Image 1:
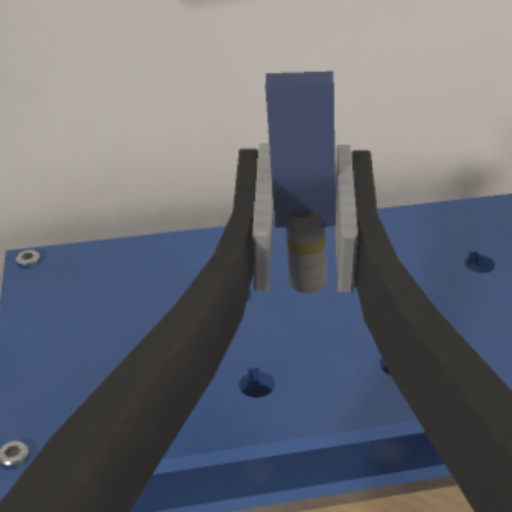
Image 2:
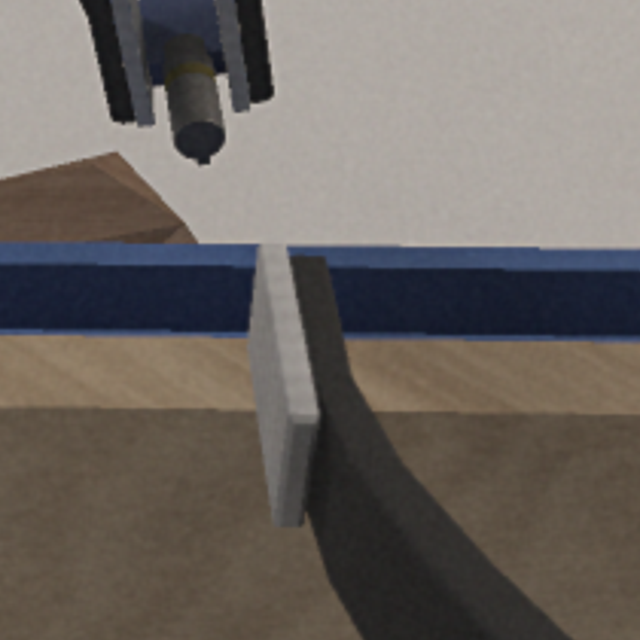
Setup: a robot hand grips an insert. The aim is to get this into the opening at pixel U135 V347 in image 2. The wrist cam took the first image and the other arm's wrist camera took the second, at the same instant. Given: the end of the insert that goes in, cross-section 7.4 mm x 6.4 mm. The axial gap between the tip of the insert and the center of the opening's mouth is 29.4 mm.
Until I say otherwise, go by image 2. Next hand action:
Tilt the insert's tail end 3 degrees right and 5 degrees away from the camera, pivoting on its tip. Roll it 12 degrees counterclockwise, as seen from its tail end. Shift the insert 0.0088 m left and 0.0059 m away from the camera. Then guide it straight in.
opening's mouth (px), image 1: (256, 384)
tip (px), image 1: (307, 280)
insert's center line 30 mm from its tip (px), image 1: (301, 135)
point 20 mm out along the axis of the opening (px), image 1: (254, 304)
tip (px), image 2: (199, 140)
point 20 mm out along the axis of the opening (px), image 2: (131, 232)
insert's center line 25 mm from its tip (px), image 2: (178, 13)
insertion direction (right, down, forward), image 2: [-0.02, 0.68, -0.73]
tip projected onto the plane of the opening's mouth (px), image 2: (214, 301)
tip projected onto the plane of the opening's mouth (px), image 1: (305, 403)

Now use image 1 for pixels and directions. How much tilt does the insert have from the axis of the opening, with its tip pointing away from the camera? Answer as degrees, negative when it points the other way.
6

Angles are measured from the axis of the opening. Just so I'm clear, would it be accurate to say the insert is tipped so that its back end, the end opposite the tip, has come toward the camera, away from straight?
Yes
